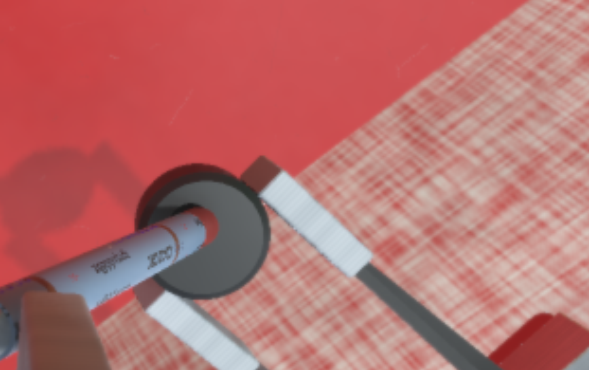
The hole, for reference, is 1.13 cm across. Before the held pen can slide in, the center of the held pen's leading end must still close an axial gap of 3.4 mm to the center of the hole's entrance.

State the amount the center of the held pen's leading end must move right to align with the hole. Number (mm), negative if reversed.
-2
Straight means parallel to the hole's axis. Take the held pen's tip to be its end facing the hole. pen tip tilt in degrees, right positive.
22
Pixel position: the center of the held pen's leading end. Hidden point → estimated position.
[200, 226]
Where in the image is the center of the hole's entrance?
[190, 223]
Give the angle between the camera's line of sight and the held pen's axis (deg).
18
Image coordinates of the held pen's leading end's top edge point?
[201, 210]
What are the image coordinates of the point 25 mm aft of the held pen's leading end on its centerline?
[171, 240]
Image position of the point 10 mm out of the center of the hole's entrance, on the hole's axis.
[193, 230]
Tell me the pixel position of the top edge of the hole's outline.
[191, 203]
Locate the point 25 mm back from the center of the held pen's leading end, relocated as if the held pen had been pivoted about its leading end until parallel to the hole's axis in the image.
[210, 244]
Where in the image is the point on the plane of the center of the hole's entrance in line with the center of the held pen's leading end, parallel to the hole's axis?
[198, 224]
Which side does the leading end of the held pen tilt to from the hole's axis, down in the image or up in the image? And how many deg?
1° down
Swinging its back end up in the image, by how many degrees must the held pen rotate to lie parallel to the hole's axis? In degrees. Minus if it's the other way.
-1
